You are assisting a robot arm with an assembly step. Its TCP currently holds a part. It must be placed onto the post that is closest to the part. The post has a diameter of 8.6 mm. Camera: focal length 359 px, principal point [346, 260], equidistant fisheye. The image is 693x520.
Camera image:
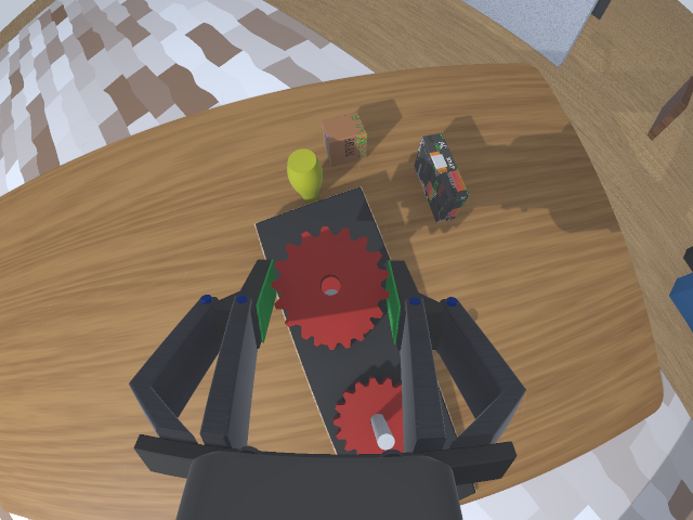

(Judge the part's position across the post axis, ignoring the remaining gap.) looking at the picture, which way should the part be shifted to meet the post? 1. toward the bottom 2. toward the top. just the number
1
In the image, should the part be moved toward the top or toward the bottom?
Bottom
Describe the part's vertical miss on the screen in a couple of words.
Too far up
